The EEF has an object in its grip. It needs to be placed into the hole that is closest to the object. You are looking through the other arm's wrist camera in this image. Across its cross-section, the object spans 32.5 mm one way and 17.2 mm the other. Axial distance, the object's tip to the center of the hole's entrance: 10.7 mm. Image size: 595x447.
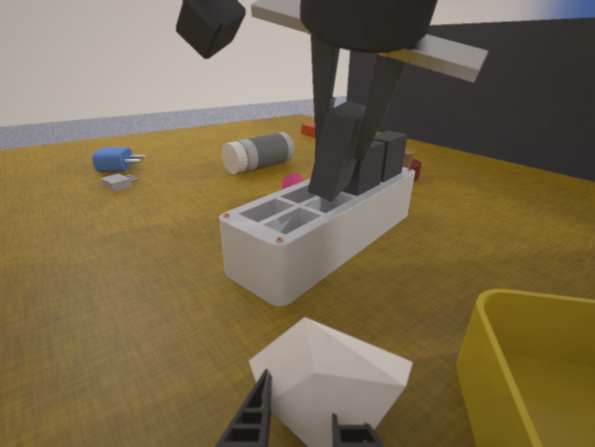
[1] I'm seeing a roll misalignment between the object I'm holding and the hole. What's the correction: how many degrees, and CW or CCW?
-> 14° CW

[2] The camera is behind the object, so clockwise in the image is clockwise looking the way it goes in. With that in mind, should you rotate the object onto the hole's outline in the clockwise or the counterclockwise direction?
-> Rotate it in the clockwise direction.

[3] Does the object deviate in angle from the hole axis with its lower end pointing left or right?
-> Left

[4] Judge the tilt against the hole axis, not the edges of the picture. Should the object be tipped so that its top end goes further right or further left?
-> left

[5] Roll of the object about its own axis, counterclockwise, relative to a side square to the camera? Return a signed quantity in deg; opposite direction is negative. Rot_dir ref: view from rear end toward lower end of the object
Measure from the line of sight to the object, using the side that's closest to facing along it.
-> -16

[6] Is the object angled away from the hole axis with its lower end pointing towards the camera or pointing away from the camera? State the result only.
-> Away

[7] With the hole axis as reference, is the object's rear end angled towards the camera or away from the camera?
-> Towards

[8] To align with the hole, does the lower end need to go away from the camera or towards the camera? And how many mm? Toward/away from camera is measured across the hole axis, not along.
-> 1 mm away

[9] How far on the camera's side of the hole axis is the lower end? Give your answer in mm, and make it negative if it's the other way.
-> 1

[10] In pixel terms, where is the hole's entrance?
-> (329, 201)

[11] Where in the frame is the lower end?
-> (329, 187)

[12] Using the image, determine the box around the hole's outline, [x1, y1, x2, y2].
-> [303, 191, 354, 213]

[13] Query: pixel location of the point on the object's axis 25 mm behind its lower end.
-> (339, 152)

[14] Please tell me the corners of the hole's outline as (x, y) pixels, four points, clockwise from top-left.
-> (303, 205), (333, 191), (354, 198), (325, 213)

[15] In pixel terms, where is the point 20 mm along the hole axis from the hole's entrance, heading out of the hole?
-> (331, 173)

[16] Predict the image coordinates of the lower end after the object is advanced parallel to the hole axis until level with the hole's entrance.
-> (328, 202)

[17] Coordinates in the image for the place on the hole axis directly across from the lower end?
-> (330, 186)

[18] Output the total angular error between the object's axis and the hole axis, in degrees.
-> 14

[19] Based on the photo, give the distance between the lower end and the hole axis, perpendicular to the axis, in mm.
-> 1
